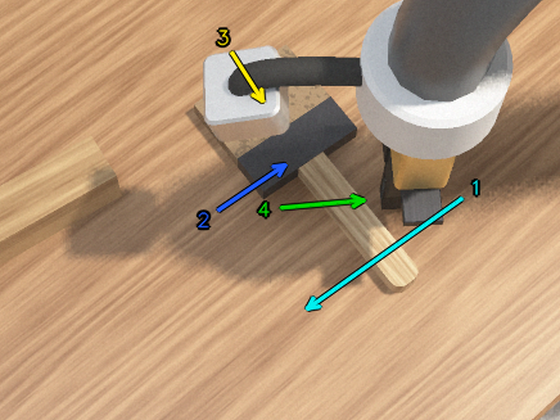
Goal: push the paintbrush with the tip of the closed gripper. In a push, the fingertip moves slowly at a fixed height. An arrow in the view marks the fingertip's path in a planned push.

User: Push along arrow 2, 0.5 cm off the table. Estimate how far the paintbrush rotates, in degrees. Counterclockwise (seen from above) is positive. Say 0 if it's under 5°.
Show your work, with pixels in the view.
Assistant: The push goes from [218, 209] to [284, 165].
In the view, it goes mostly right.
The center of mass is at [300, 151].
The push's line passes through the center of mass.
Pushing right, through the center of mass, slides it with almost no turn.
Answer: 0
